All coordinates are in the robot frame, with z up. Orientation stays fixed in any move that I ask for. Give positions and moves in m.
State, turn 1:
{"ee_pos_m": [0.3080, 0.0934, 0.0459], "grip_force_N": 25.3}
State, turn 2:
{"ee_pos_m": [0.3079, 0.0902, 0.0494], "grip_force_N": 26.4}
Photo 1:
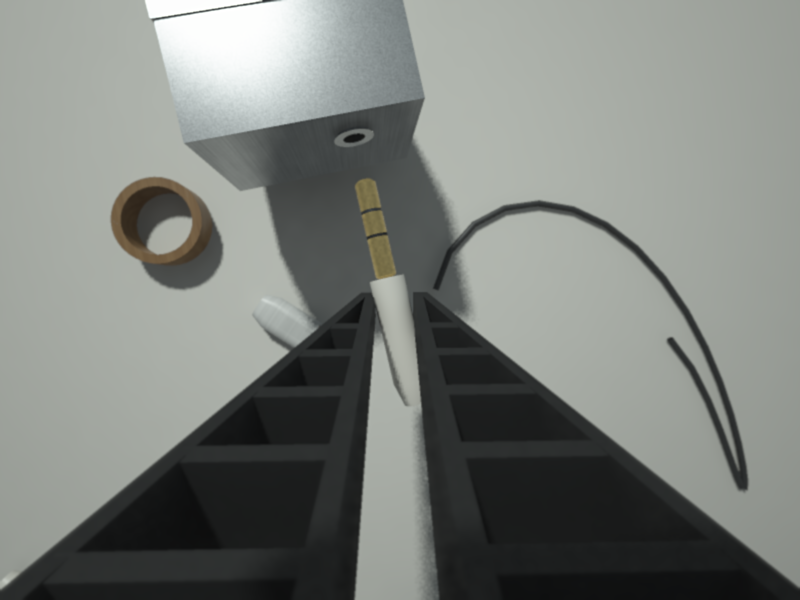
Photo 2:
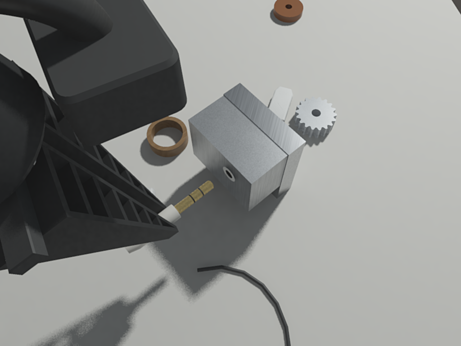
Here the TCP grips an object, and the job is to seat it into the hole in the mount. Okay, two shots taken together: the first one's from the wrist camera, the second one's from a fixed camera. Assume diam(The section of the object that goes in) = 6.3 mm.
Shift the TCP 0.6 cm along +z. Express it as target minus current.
[0.0000, 0.0000, 0.0060]
